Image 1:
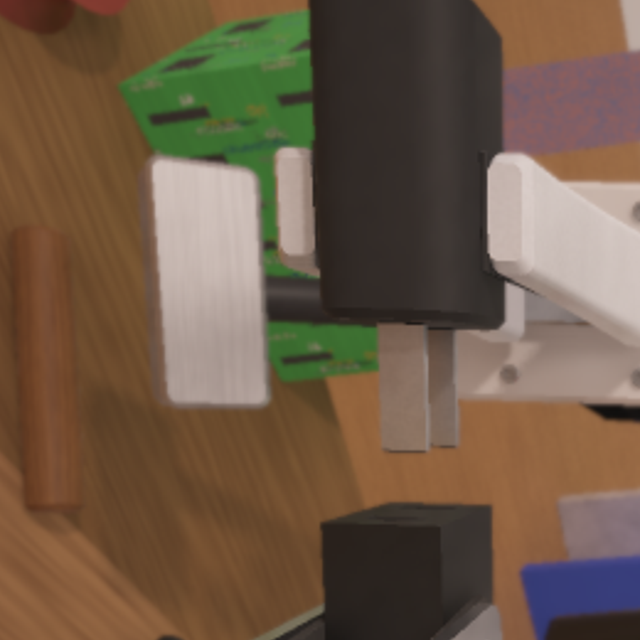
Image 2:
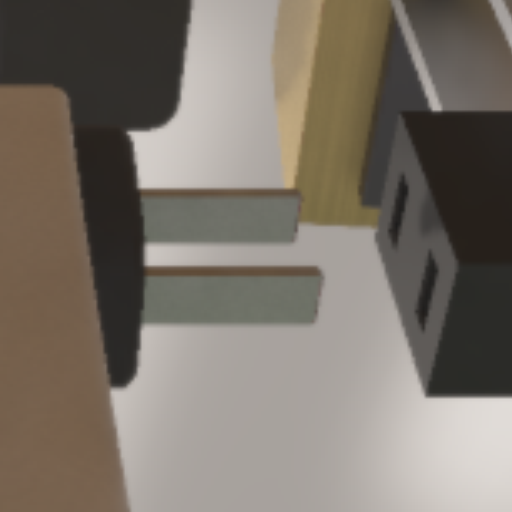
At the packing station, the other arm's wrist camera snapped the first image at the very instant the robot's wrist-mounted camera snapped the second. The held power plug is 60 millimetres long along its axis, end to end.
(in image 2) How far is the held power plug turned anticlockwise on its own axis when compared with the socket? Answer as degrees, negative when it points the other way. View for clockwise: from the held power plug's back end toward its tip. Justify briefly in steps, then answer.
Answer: Across its tip, its midline runs from (304, 279) to (312, 231)
Matched to the socket, that would run from (304, 279) to (312, 231)
So it's rolled about 0°
Answer: 0
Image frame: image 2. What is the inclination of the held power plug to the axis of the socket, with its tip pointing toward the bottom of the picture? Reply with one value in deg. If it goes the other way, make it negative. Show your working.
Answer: Tip at (308, 255)
20 mm back along its center line: (112, 255)
If it were straight, that would be at (112, 255)
The difference has a component of 0.0 px toward the top of the picture
At about 9.85 px/mm, that's 0.0 / 9.85 = 0.0 mm
Its back end leans asin(0.0 / 20) = 0° that way
Answer: 0
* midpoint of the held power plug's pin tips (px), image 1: (422, 449)
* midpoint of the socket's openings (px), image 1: (413, 512)
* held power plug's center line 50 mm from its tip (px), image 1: (412, 88)
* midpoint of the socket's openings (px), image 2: (412, 250)
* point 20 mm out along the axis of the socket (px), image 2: (212, 250)
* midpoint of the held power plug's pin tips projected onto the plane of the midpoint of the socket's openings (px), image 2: (403, 255)
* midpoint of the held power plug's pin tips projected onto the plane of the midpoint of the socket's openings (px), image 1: (424, 515)
